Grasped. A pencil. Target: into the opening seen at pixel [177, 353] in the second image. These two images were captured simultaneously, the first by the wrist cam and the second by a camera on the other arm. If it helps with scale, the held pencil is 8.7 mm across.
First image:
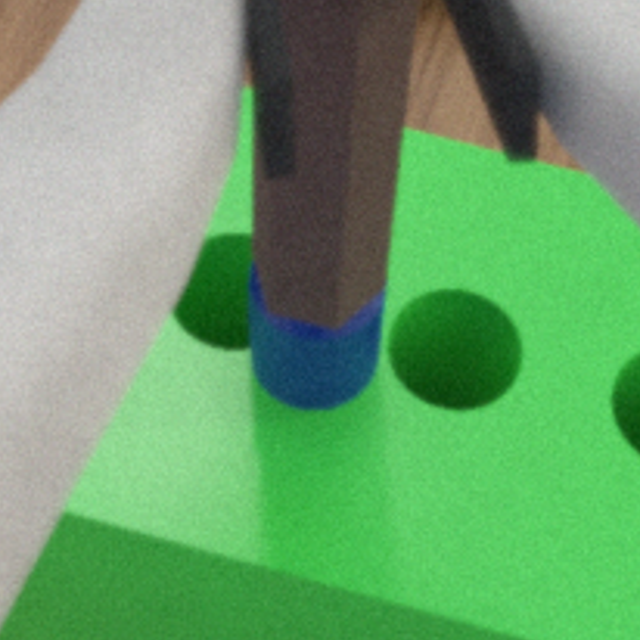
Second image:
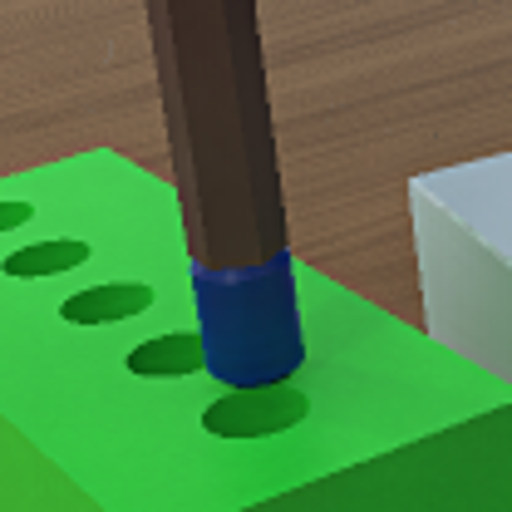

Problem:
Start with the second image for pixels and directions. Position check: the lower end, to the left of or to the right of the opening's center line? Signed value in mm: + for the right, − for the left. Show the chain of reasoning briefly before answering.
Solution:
Lower end at [257, 370], opening at [177, 353]
Gap along the axis ≈ 0.2 mm
Pushed straight in, it lands at [257, 372]
Its miss has a component of 75.9 px to the right
Scale that way ≈ 11.25 px/mm
Offset = 75.9 / 11.25 = 6.7 mm
So: 6.7
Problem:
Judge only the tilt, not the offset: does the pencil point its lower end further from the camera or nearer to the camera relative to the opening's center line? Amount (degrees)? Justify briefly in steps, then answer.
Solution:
If it were straight, the pencil would be seen about 65° from end-on
It's seen about 64° from end-on
Its top leans 65 - 64 = 1° nearer to the camera, so its lower end points further from the camera
So: Further, 1 degree
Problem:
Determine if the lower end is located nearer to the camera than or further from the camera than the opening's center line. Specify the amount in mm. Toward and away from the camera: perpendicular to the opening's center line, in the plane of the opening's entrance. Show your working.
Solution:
The second image: lower end at [257, 370], opening at [177, 353]
The first image: lower end at [314, 358], opening at [455, 348]
Let g be the gap along the axis, d the offset away from the second image's camera, and s the offset to the right in the second image
s ≈ 6.8 mm
In the second image it looks -2.7 mm out along the axis: 0.91 g + 0.41 d - 0.01 s = -2.7
In the first image it looks -9.1 mm across the axis (right is positive): 0.92 d - 0.4 s = -9.1
Solving: g = 0.2 mm, d = -6.9 mm
So: Nearer, 6.9 mm
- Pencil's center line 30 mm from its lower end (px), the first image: [328, 96]
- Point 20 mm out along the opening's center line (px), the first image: [492, 187]
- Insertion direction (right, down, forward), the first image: [-0.09, 0.63, 0.77]
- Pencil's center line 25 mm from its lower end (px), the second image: [215, 99]
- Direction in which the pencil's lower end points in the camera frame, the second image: [0.11, 0.87, 0.48]
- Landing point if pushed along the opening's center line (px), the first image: [314, 360]
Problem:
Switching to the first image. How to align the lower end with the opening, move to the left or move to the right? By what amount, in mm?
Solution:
Right, 9.3 mm
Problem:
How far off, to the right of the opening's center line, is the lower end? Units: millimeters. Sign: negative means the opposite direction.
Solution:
-9.3
